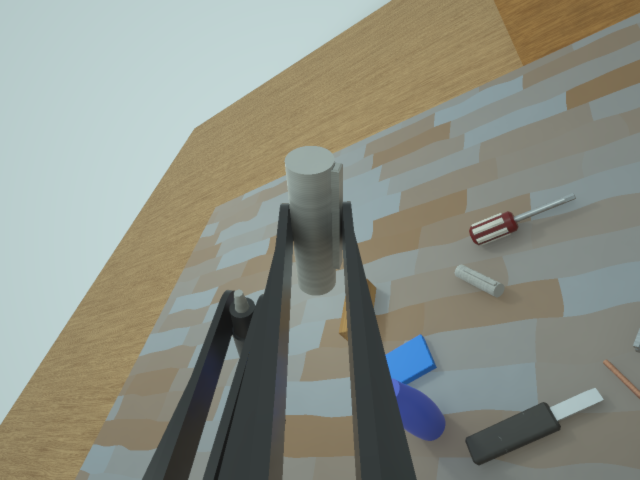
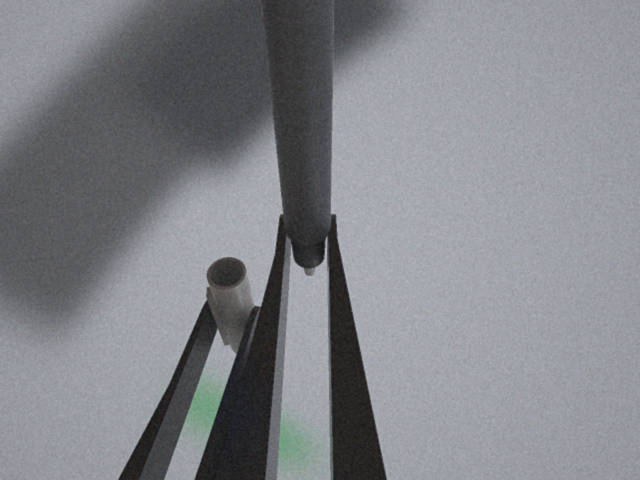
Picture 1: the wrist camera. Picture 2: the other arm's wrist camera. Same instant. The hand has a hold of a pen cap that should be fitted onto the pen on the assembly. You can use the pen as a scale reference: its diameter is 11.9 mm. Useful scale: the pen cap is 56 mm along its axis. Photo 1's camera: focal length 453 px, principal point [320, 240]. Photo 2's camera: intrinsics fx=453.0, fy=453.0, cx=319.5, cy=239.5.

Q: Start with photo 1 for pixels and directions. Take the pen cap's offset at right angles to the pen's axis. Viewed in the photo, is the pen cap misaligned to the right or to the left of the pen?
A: Right

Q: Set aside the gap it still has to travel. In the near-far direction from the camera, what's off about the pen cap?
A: It's too near the camera.

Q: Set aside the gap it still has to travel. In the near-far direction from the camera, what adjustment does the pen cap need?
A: Move it farther from the camera.
